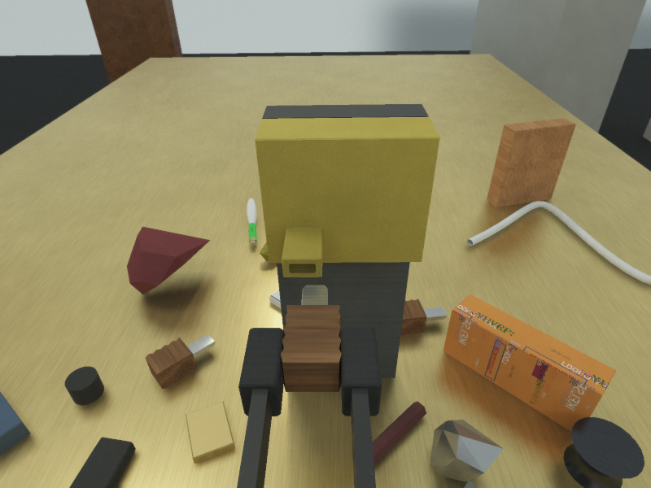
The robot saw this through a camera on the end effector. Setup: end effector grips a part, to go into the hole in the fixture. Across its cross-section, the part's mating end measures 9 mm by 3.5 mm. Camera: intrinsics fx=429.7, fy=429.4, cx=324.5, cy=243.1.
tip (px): (315, 287)
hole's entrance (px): (302, 268)
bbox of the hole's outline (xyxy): [288, 263, 315, 273]
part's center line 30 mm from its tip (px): (312, 353)
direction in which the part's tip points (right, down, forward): [0.01, -0.58, 0.81]
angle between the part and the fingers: 1°
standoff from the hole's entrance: 3.7 mm
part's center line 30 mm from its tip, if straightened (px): (313, 353)
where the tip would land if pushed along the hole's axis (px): (315, 281)

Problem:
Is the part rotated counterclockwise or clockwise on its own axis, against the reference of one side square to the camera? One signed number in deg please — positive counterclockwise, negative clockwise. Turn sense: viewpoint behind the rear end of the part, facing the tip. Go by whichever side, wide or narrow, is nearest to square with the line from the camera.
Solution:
3

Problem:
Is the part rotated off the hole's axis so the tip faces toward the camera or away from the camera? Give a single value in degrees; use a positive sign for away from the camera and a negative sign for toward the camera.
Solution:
0

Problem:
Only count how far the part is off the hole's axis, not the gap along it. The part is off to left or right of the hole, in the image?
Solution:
Right

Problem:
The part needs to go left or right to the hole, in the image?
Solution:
Left

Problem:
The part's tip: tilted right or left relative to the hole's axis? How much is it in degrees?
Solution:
0°

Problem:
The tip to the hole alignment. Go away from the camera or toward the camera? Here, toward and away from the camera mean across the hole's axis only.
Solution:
toward

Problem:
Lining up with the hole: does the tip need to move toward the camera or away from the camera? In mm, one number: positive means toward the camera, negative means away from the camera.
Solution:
5.6

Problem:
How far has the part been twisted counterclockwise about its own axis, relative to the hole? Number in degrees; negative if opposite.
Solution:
0
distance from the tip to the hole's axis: 7.6 mm
